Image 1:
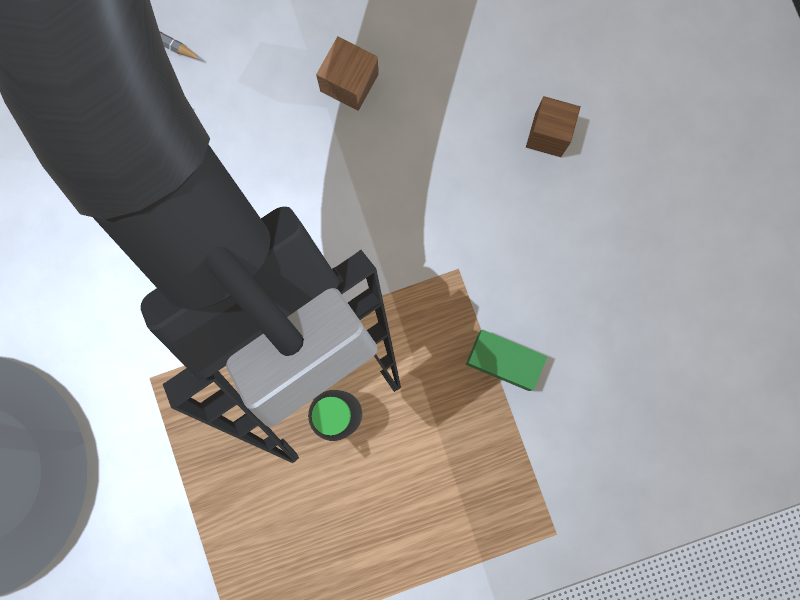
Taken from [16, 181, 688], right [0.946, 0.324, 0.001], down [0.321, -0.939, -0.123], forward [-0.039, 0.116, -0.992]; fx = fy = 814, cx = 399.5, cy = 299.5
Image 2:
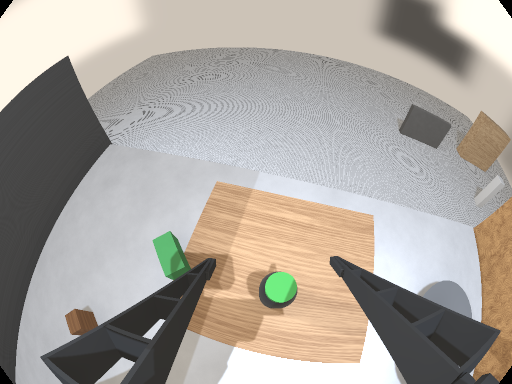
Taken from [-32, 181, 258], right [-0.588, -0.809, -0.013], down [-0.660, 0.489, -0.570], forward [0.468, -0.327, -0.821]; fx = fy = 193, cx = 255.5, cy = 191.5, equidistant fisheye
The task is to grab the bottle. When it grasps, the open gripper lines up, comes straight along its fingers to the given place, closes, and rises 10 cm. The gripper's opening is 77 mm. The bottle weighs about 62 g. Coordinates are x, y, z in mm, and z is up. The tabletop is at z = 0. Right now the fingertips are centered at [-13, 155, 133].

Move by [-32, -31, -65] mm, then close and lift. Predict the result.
A finger hits the bottle on the way in.

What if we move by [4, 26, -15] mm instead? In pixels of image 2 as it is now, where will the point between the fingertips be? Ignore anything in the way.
[239, 283]

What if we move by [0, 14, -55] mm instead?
[257, 285]

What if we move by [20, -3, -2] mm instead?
[259, 239]

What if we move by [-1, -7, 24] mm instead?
[288, 247]

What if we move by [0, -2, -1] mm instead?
[276, 261]

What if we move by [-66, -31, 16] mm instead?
[380, 300]

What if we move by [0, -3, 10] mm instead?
[278, 256]

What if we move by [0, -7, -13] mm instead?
[280, 261]
